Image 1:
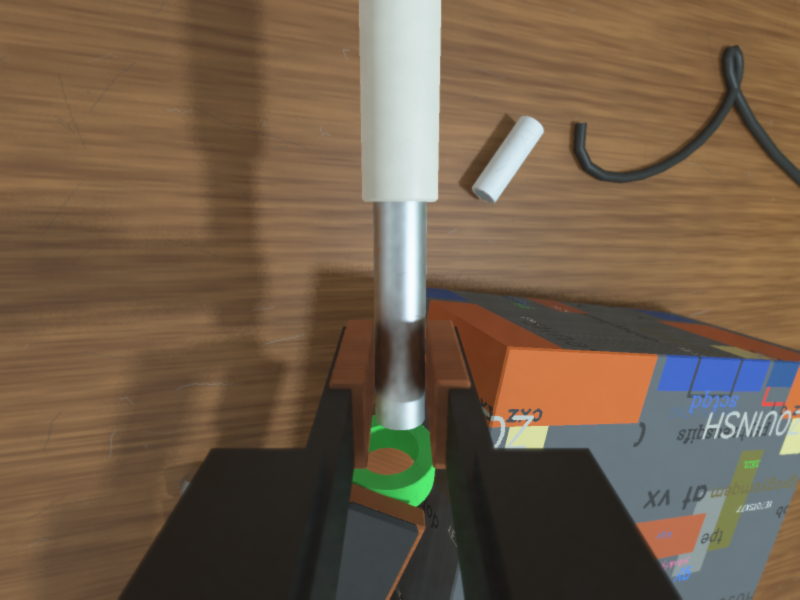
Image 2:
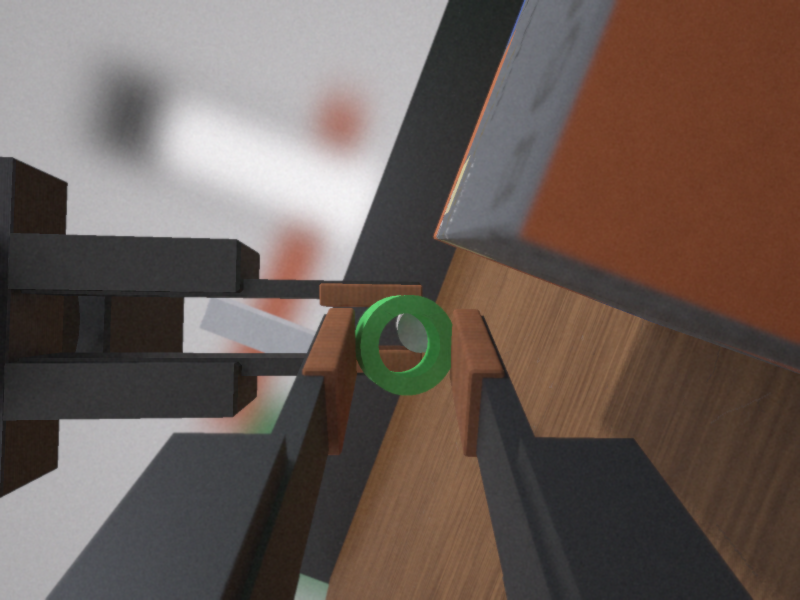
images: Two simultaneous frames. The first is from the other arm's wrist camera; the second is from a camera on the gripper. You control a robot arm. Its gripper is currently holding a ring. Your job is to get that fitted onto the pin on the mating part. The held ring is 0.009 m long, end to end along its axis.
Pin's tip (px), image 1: [400, 417]
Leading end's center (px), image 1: [387, 448]
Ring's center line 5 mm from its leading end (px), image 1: [387, 461]
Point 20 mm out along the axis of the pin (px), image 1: [400, 483]
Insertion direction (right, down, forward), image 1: [0.00, -0.98, -0.21]
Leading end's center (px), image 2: [399, 342]
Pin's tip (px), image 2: [420, 329]
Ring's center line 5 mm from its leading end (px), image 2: [405, 343]
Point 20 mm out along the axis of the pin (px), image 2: [421, 332]
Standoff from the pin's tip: 0.6 cm
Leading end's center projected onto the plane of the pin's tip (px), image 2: [400, 340]
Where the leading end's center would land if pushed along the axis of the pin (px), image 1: [387, 428]
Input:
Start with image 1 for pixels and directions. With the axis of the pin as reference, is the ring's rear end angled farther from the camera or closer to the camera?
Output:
Farther
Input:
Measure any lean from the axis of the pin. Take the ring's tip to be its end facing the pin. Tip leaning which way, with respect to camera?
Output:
Toward the camera.
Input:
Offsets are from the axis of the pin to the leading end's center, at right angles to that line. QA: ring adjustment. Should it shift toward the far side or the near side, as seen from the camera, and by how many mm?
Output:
Far side, 6 mm
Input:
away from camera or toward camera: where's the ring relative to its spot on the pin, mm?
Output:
toward camera, 6 mm
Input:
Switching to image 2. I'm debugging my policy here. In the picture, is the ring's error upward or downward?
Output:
Downward
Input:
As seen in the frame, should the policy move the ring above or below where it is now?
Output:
Above
